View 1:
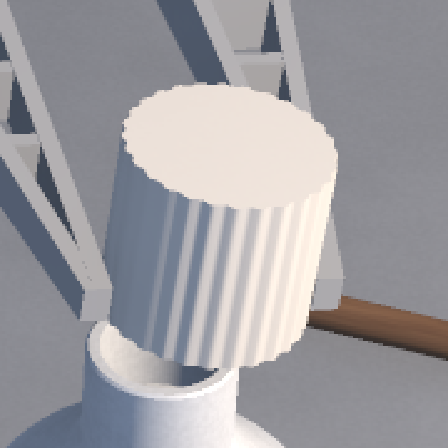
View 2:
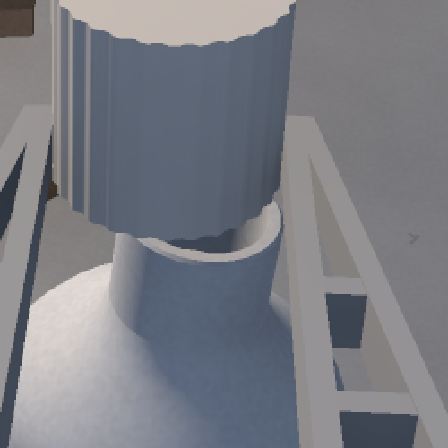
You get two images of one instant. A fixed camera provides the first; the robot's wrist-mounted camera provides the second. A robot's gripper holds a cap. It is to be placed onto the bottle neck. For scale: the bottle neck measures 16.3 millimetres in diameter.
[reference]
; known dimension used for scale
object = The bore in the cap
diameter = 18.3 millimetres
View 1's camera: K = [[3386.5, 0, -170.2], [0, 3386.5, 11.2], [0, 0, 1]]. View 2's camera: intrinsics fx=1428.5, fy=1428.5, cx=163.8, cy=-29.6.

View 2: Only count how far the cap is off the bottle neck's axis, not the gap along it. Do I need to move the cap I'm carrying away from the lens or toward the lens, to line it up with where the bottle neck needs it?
I need to move it away from the lens.
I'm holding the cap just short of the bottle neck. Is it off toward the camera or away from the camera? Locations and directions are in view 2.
It's off toward the camera.
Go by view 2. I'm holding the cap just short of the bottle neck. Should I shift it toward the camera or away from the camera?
I should shift it away from the camera.
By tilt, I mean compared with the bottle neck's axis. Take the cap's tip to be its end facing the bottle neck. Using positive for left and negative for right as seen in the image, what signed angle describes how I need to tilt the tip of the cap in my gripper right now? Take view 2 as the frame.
5°
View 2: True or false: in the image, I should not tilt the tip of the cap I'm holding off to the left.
False
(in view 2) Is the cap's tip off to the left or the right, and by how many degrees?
The right, 5°
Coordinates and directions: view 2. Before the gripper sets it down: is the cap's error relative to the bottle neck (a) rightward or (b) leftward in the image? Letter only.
b
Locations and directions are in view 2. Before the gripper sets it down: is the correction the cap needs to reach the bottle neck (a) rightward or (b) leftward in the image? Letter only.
a
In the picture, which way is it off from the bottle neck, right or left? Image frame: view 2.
left
